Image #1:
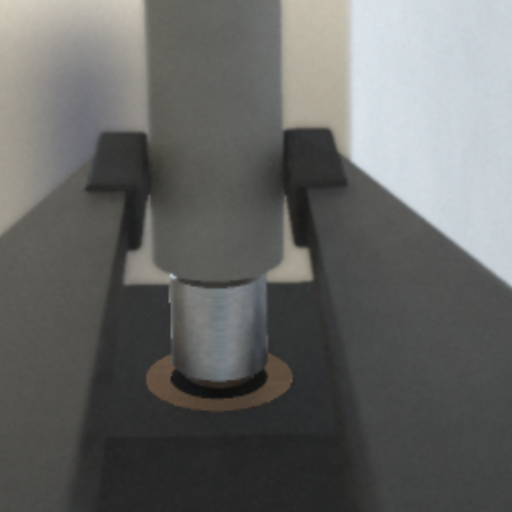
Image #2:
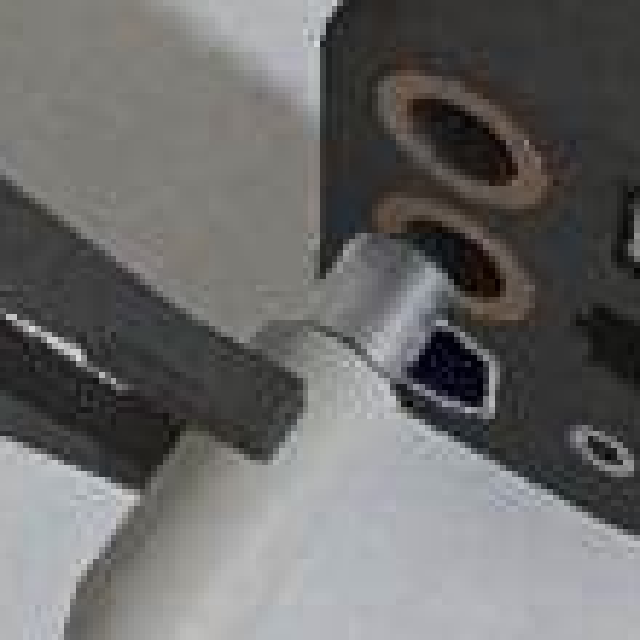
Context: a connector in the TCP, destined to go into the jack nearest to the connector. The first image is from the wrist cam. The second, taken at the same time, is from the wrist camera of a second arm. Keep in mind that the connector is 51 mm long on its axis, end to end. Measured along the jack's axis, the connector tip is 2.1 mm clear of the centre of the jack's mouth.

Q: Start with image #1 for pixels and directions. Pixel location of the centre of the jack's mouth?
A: (219, 377)

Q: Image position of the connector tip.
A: (220, 372)

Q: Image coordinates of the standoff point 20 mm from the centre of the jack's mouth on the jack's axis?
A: (215, 212)

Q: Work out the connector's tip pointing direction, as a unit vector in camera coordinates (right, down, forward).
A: [0.03, 0.98, 0.22]

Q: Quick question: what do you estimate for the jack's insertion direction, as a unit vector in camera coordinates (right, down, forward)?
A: [0.03, 0.98, 0.22]

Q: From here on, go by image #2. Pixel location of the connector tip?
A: (410, 259)

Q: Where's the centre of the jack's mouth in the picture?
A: (453, 258)

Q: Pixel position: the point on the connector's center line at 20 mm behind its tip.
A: (293, 425)

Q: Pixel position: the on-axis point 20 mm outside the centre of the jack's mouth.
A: (336, 424)

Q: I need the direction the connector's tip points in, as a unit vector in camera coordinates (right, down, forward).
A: [0.55, -0.75, 0.36]

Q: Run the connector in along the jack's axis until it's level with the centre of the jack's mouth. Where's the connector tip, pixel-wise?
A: (422, 242)

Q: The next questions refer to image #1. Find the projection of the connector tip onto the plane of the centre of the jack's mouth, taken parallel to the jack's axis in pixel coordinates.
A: (220, 389)

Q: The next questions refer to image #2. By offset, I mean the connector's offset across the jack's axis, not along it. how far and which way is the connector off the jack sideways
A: 3 mm left

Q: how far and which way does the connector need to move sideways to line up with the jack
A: 3 mm right

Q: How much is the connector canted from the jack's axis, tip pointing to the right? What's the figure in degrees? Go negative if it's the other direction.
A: 0

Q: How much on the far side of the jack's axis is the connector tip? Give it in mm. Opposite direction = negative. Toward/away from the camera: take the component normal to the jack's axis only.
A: 1

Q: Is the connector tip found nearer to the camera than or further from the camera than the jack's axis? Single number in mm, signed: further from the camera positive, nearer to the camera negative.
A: 1
